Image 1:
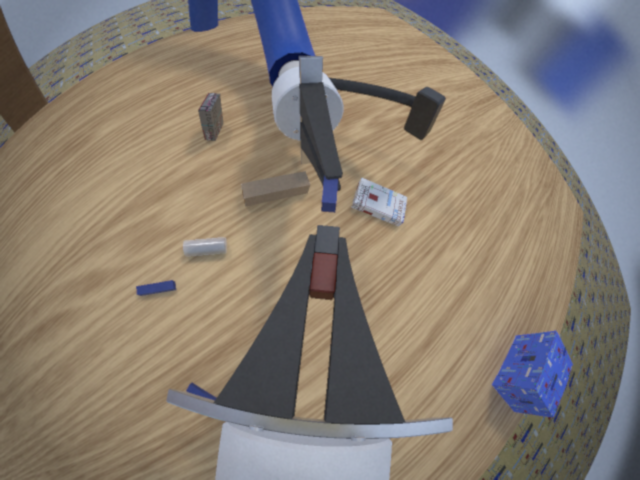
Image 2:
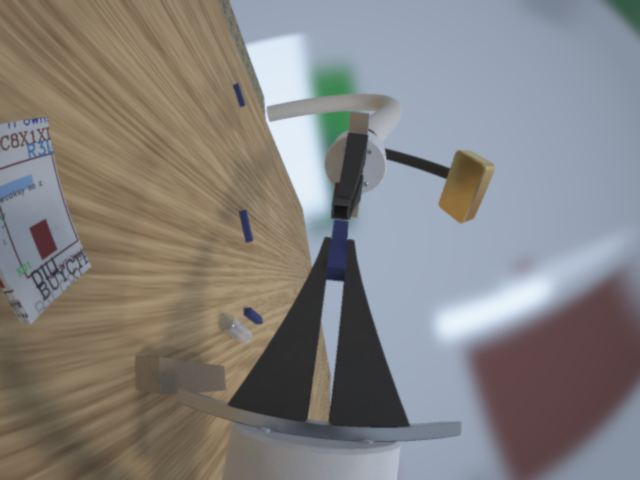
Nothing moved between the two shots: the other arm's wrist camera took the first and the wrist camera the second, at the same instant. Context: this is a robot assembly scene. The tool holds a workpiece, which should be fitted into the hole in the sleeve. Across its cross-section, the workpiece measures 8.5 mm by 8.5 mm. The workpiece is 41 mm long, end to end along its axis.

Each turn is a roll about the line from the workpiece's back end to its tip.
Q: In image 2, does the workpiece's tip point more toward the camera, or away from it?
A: away
